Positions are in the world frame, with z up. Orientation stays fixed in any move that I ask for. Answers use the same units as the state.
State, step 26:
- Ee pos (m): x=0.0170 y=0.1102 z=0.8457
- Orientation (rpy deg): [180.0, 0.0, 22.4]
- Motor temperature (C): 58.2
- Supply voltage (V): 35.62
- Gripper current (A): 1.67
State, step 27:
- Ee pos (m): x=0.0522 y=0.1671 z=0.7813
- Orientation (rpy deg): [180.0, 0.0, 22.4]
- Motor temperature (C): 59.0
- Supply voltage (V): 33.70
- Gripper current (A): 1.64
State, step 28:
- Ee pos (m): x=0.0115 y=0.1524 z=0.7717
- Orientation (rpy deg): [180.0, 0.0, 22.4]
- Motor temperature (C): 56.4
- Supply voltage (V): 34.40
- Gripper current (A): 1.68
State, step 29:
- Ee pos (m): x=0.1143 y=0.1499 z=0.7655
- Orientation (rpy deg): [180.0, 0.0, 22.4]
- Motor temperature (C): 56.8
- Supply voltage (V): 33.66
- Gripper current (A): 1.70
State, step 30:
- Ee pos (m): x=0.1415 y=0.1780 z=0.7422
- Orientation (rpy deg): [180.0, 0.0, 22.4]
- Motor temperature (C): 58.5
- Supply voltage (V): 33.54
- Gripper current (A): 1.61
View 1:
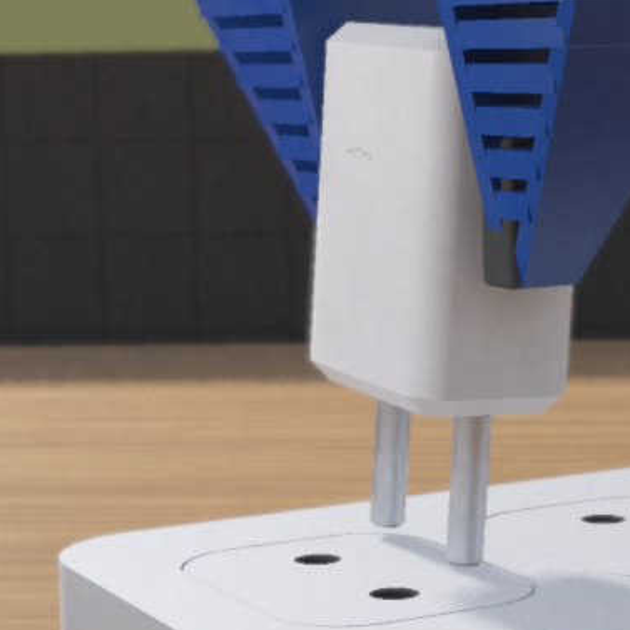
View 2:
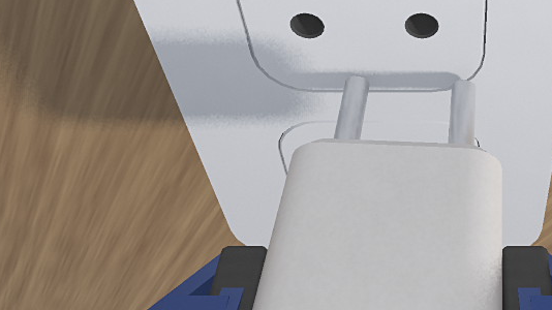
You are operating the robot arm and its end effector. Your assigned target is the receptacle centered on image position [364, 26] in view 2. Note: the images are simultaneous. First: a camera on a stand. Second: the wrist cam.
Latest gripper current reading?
1.61 A

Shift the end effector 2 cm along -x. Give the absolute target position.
x=0.1215 y=0.1780 z=0.7422

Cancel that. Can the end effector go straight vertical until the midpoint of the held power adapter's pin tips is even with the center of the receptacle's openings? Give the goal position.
x=0.1415 y=0.1780 z=0.7414

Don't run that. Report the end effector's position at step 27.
x=0.0522 y=0.1671 z=0.7813

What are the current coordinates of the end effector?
x=0.1415 y=0.1780 z=0.7422
